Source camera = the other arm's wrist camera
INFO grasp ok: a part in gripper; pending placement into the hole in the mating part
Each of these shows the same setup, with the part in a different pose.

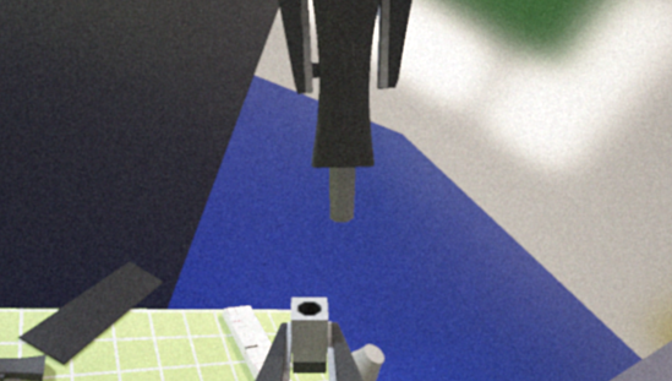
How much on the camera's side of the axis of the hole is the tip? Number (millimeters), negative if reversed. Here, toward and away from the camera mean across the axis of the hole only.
-4.1

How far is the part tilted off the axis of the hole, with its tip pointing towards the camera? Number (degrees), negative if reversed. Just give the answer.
-8

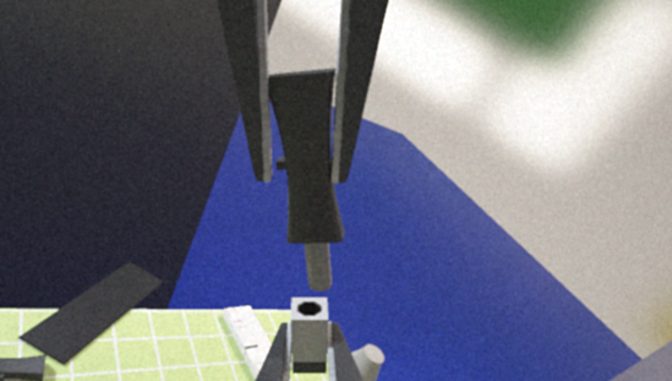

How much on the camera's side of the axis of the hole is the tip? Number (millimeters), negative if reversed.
-0.5

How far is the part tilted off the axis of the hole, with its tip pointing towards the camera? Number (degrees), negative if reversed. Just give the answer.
1

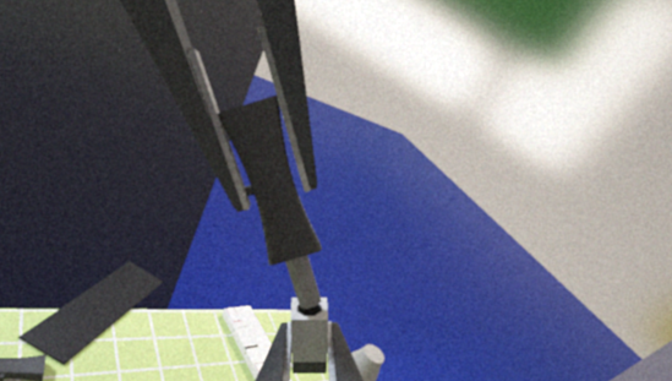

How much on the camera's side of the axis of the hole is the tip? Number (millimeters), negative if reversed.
1.8

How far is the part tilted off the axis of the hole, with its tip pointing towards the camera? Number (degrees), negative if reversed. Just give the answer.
9
